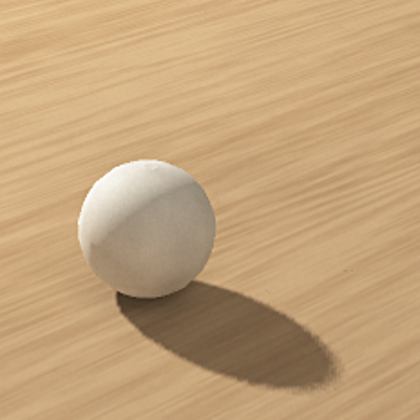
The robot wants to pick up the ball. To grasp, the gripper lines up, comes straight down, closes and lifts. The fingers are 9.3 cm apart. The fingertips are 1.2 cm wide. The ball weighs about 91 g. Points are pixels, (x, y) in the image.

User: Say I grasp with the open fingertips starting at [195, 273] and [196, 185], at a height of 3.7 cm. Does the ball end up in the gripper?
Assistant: No
